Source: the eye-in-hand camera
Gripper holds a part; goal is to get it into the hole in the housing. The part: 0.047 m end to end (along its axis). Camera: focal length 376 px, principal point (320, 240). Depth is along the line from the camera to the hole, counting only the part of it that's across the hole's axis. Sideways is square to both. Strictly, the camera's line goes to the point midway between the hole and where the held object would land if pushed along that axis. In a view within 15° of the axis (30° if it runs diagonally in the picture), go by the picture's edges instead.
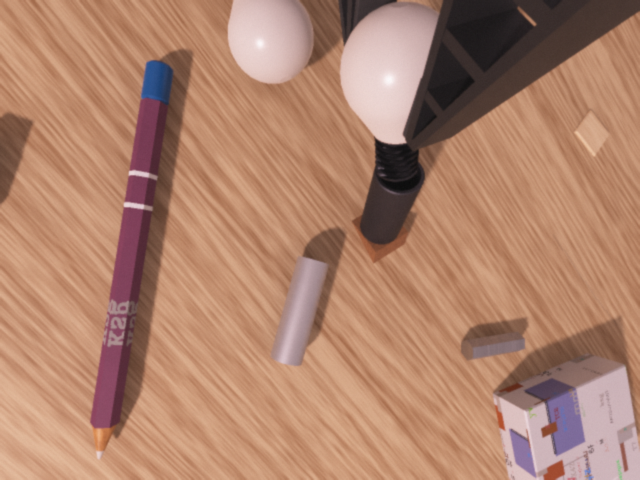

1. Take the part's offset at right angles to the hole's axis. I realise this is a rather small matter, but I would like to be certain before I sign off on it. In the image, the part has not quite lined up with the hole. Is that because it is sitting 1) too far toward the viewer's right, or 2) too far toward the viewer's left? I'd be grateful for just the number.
2
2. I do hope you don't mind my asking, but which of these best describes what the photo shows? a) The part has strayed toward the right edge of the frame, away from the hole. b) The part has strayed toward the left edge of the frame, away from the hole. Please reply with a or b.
b
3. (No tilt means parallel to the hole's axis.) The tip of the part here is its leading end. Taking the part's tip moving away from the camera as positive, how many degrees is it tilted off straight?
-15°
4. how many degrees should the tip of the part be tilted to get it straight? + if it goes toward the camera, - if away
-15°
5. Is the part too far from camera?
No
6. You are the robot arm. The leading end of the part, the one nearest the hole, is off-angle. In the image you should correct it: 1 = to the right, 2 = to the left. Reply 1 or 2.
2
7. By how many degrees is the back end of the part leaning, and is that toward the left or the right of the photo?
15°, toward the left.
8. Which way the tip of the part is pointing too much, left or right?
It points too much to the right.
